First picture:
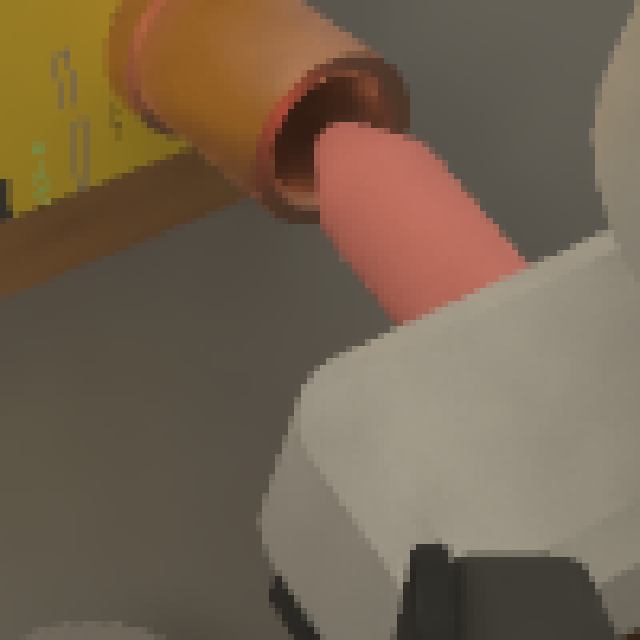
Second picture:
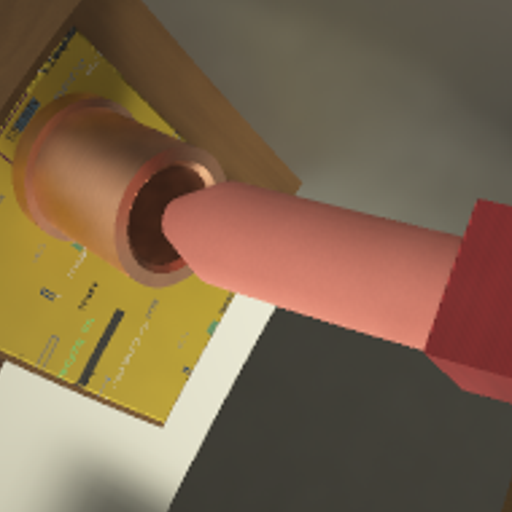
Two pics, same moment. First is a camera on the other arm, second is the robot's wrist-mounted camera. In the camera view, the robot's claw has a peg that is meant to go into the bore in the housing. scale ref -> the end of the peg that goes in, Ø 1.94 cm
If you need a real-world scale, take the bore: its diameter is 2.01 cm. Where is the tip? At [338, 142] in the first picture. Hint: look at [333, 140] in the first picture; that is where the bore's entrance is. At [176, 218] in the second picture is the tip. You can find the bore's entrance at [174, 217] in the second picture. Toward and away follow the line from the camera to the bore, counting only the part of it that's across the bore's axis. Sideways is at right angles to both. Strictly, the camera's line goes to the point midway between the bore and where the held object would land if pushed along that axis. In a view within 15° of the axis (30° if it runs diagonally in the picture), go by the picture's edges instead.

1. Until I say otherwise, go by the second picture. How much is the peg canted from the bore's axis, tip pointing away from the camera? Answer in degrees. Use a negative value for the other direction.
-7
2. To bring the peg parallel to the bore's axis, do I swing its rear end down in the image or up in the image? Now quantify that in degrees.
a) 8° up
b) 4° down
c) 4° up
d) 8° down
d
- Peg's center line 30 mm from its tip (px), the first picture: [445, 274]
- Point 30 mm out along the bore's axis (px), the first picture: [460, 237]
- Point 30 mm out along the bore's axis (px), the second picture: [281, 272]
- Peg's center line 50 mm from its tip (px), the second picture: [408, 284]
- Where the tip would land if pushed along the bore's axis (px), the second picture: [173, 217]
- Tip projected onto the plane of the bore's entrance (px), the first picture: [334, 140]
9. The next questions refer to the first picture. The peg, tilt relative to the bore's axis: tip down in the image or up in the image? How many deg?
Up, 11°
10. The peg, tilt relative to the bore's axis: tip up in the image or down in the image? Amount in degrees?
Up, 11°
